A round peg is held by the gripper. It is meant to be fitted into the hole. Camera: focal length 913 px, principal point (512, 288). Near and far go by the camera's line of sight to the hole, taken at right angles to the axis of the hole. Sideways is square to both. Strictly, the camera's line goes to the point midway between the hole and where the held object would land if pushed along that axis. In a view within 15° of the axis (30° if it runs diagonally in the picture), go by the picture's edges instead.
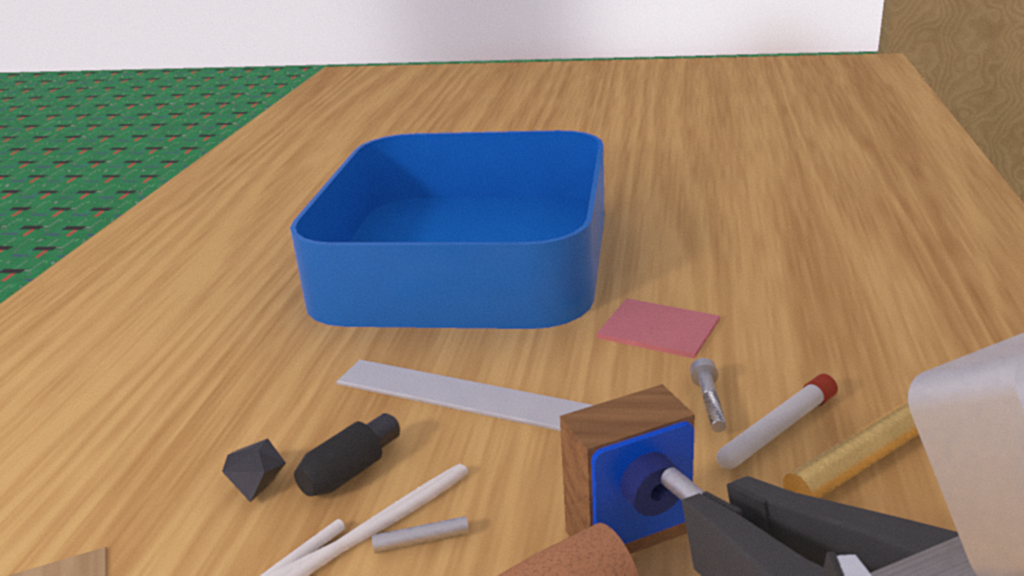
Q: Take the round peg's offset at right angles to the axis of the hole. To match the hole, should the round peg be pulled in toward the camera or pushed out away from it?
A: Pushed out
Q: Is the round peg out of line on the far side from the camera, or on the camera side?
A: On the camera side, 4.8 mm.
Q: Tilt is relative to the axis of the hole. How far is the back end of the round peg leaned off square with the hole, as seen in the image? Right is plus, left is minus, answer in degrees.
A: 6°
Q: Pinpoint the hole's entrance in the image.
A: (660, 492)
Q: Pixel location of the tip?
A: (669, 476)
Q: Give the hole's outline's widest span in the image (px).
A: 21 px
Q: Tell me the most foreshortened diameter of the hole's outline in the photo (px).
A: 14 px
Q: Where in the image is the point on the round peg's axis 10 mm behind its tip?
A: (690, 493)
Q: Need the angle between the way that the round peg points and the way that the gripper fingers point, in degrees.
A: 16°
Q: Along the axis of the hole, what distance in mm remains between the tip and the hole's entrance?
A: 2.2 mm
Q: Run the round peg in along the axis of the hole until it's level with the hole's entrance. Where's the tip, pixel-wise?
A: (665, 472)
